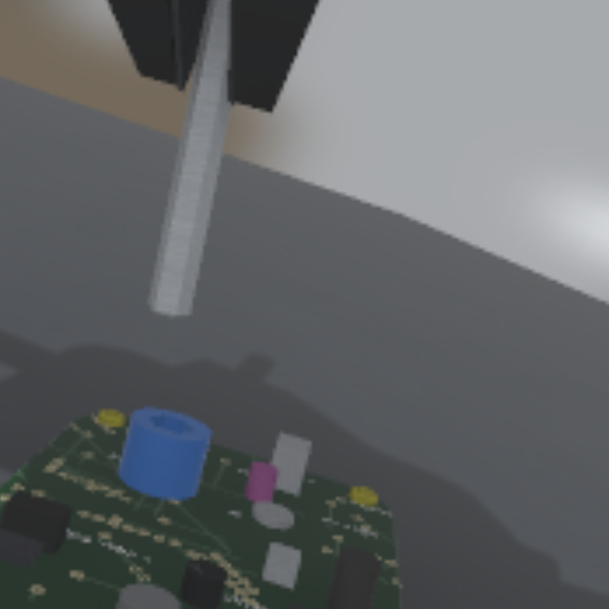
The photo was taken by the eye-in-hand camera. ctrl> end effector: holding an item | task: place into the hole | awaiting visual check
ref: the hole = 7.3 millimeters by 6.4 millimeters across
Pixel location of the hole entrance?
[171, 424]
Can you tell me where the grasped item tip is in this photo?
[168, 312]
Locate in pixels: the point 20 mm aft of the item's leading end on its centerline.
[193, 182]
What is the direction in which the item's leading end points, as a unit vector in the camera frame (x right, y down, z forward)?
[-0.19, 0.98, 0.02]
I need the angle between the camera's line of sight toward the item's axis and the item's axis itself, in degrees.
78.8 deg
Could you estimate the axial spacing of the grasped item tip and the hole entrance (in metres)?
0.0166 m
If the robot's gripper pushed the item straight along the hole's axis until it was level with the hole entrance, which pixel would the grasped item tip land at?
[141, 417]
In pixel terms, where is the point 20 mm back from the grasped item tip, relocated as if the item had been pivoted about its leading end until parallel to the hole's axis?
[200, 184]
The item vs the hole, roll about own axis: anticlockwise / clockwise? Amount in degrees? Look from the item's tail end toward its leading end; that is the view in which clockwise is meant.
Hard to tell from this view: somewhere between 25.0 deg clockwise and 13.0 deg anticlockwise. A closer look or another angle would help.
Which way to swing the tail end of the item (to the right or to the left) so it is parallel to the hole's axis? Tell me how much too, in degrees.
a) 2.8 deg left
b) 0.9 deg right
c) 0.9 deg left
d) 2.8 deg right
d
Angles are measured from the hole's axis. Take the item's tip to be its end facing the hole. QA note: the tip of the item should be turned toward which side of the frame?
Left
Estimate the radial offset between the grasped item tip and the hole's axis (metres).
0.0047 m
